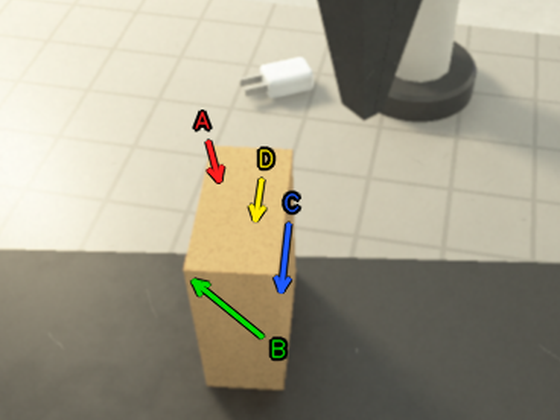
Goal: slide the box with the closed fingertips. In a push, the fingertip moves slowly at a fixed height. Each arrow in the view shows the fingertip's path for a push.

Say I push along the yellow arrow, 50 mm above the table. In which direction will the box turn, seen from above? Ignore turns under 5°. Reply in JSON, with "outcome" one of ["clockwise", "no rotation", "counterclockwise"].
{"outcome": "no rotation"}
